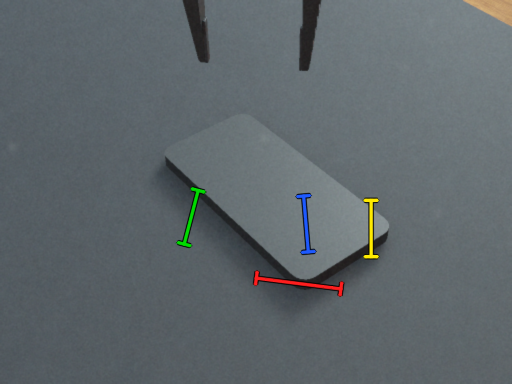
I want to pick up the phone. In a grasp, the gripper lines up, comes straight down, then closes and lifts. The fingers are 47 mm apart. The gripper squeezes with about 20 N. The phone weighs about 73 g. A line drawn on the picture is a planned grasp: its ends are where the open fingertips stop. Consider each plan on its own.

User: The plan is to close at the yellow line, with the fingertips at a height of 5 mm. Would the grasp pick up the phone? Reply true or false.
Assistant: false

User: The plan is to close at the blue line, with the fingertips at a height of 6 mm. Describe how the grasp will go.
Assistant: A finger hits the phone on the way in.
